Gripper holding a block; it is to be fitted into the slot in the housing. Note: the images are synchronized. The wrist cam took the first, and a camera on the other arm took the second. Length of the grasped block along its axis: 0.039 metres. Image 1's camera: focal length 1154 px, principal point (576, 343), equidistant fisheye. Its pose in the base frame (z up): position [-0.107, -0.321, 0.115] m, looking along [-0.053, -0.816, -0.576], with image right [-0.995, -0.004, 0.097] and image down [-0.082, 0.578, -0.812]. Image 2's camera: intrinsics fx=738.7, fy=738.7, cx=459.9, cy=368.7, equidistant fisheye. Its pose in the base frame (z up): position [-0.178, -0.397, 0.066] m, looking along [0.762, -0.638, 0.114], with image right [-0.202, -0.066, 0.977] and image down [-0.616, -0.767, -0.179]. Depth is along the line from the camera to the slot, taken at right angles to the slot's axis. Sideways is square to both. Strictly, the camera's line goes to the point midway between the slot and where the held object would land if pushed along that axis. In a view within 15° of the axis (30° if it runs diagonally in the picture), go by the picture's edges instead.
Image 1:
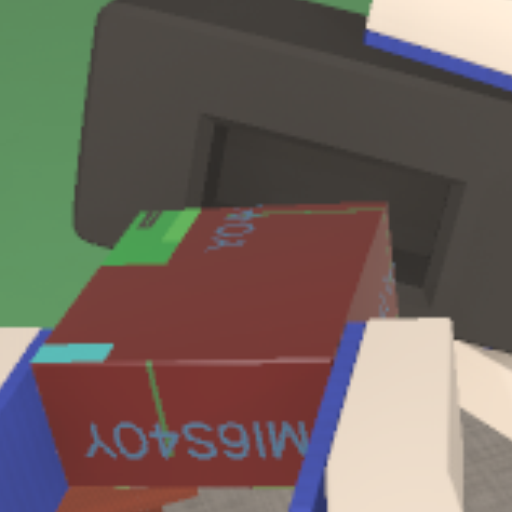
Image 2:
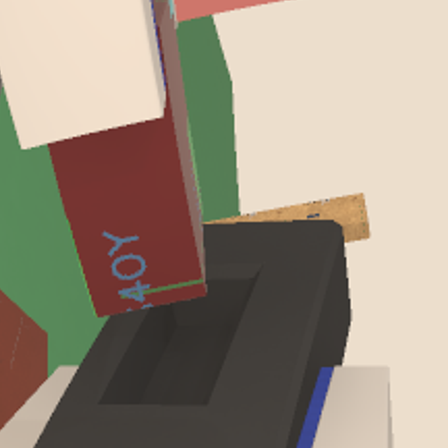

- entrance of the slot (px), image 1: (317, 213)
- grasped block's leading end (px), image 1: (269, 261)
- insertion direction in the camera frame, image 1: [0.00, -0.52, 0.85]
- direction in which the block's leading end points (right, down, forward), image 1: [0.00, -0.51, 0.86]
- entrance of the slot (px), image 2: (177, 325)
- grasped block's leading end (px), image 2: (154, 252)
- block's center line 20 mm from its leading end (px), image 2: (129, 135)
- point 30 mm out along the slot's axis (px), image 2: (137, 155)
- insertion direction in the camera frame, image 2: [0.00, 0.78, 0.63]
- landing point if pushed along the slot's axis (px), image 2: (169, 312)
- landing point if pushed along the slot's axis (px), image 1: (288, 223)

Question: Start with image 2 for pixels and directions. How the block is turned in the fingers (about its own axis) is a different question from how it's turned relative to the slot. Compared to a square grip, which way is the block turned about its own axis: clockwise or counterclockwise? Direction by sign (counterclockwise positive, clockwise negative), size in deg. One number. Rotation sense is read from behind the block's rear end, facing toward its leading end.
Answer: 0

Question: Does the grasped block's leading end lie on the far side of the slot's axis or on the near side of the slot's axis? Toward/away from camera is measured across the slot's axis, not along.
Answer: far side

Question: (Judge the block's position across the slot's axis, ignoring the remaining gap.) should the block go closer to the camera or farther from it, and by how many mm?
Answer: closer to the camera, 4.6 mm

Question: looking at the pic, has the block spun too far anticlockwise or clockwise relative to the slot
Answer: anticlockwise

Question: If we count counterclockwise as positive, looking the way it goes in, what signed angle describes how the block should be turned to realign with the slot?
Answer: -18°
